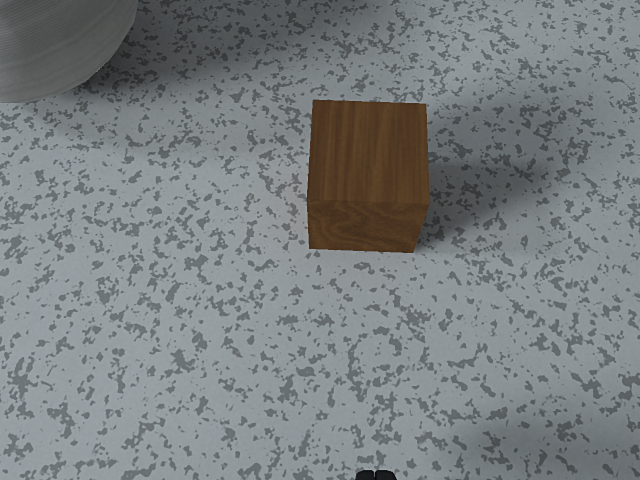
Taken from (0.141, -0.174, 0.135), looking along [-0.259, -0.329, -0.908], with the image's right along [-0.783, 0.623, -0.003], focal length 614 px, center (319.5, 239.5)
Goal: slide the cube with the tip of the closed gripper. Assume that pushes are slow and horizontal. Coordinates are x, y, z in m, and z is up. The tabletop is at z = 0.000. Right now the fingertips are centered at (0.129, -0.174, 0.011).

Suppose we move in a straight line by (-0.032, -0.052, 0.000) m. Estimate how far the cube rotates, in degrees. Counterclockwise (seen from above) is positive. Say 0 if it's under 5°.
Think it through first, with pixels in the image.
The push goes from (374, 478) to (332, 195).
In the image, it goes mostly up.
The center of mass is at (365, 179).
The push's line passes left of the center of mass.
Pushing up, left of the center of mass, turns it clockwise.
Answer: -19

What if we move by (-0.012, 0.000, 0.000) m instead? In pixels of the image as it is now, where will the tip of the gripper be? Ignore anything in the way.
(420, 438)

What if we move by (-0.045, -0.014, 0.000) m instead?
(492, 284)
